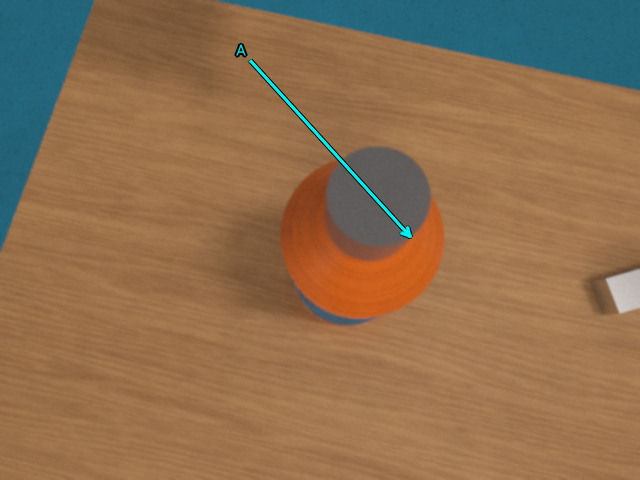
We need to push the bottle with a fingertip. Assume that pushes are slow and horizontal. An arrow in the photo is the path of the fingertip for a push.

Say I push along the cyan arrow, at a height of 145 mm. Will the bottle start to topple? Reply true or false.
true
